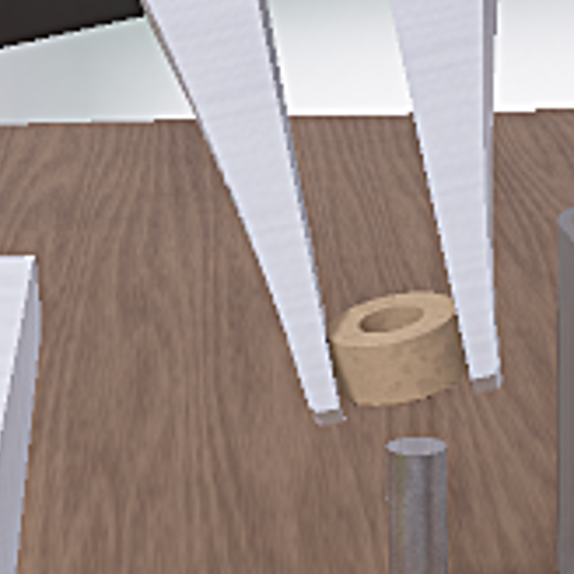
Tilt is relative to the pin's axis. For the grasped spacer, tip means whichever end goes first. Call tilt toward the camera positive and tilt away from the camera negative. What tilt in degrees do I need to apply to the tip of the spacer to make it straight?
+6°
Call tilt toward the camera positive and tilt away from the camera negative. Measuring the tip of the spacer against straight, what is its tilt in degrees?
-6°
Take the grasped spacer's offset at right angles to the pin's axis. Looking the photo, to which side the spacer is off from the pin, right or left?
Left
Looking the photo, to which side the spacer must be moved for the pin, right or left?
Right
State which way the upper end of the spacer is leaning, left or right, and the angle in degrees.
Left, 11 degrees
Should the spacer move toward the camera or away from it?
away
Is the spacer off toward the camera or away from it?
toward
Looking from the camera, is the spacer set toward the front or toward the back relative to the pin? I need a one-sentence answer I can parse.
It is set toward the front.
